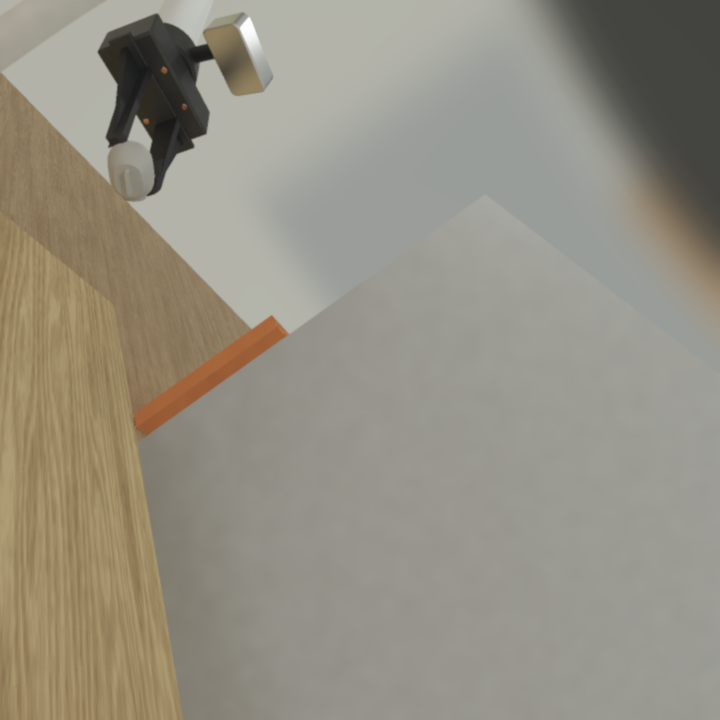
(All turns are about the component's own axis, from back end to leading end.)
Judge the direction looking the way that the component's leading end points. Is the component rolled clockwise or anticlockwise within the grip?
Anticlockwise
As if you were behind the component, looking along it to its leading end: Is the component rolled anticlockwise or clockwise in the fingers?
Anticlockwise
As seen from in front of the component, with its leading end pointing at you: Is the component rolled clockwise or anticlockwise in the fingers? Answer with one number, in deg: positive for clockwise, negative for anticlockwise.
26
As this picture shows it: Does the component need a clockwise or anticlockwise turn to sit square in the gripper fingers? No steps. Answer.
Anticlockwise
